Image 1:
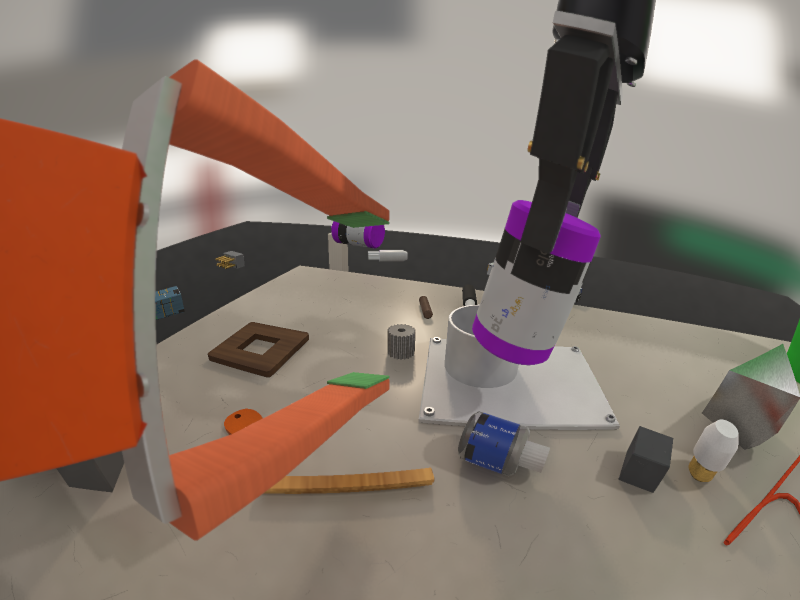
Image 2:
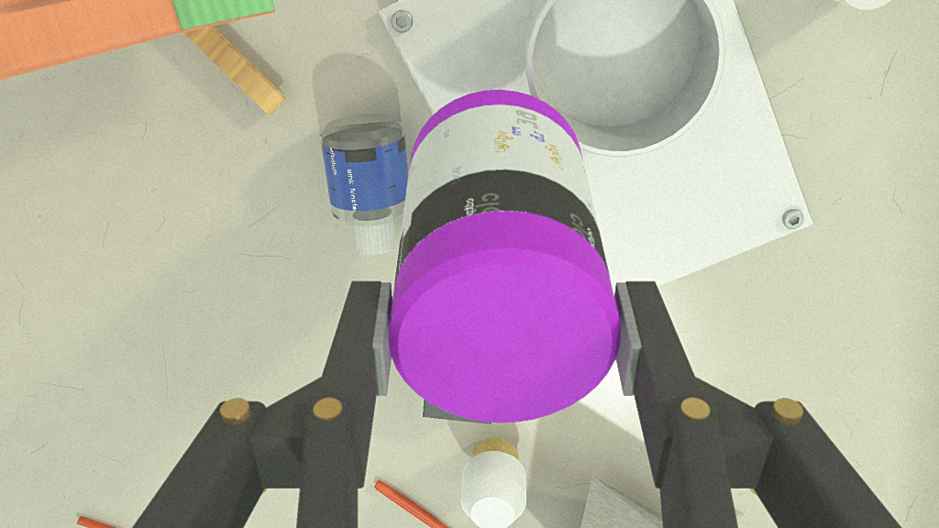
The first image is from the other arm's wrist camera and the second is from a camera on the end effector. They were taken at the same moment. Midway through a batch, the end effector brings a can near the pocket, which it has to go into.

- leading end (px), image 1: [510, 341]
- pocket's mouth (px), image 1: [487, 320]
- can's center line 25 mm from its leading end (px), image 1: [526, 301]
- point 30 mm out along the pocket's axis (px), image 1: [493, 276]
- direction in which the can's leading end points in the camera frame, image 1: [-0.21, 0.87, 0.44]
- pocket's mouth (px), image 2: [624, 62]
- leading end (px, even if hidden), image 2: [495, 166]
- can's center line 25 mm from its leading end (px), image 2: [498, 217]
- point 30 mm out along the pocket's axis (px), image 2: [640, 88]
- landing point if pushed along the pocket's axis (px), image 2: [496, 157]
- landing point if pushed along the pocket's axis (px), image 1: [508, 354]
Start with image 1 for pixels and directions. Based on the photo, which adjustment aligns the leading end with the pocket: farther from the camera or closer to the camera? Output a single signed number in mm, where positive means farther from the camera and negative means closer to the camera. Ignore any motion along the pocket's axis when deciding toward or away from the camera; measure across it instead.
+39
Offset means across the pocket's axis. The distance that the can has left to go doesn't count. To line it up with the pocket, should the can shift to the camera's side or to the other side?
the other side
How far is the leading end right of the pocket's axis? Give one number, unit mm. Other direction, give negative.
+16
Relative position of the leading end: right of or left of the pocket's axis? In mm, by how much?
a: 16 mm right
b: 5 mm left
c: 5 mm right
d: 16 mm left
a
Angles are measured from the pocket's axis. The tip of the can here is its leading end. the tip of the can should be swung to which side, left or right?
right
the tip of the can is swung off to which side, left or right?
left
